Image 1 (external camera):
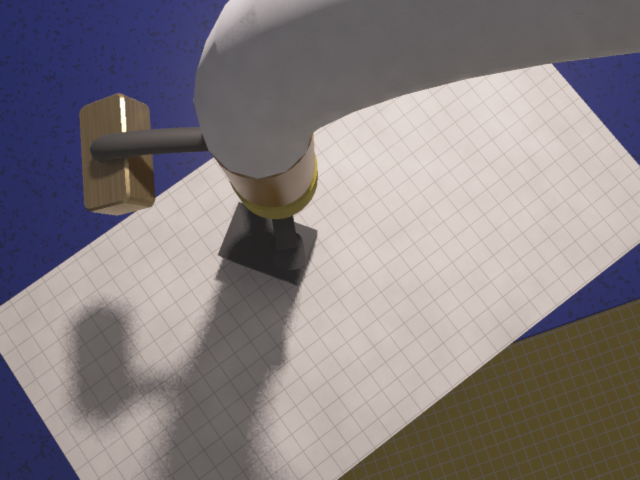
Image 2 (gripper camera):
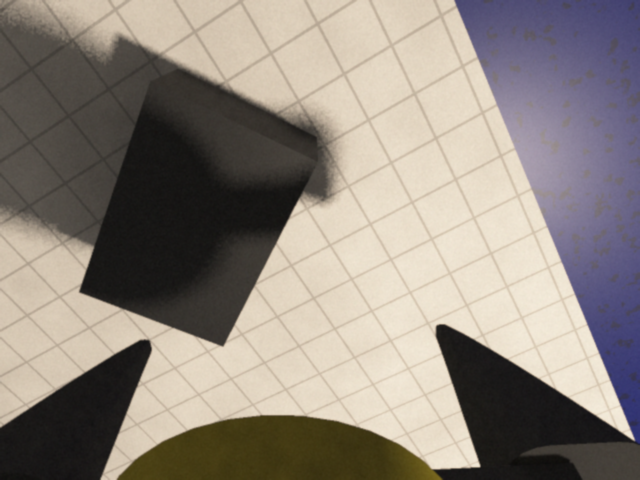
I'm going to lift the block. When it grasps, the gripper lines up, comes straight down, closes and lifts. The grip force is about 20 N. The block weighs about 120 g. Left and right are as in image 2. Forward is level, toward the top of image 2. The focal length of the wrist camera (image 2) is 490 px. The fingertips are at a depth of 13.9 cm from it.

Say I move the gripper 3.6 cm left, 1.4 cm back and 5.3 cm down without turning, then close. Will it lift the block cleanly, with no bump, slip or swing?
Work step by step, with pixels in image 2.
Open fingertips: (104, 291) and (309, 280)
Their height above the table: 1.0 cm
Way in: clear.
The fingers overlap it by 2.2 cm from their tips.
They meet a corner or a slope.
That's too steep for friction to hold.
Answer: No.
